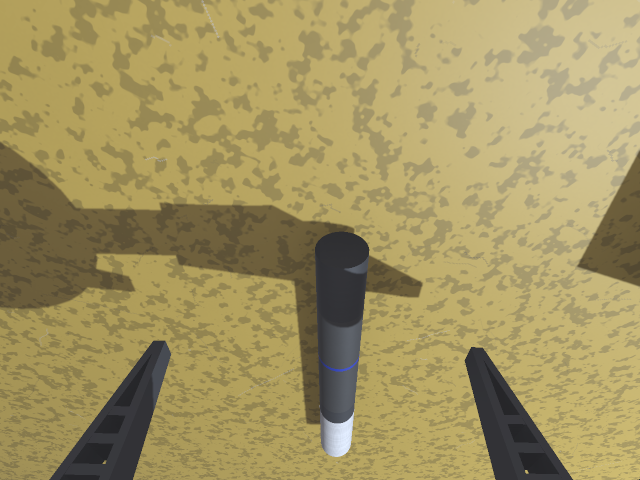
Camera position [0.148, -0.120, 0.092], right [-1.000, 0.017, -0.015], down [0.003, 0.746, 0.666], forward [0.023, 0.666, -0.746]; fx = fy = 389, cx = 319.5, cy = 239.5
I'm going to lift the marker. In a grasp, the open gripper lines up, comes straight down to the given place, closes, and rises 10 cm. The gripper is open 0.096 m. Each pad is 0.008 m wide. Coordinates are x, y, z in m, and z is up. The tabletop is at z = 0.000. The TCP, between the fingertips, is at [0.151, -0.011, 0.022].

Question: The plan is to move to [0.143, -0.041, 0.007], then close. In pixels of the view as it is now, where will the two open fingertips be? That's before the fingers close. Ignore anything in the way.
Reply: [182, 243] and [504, 250]

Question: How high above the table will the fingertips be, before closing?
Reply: 0.007 m

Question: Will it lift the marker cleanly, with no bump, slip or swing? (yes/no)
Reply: yes
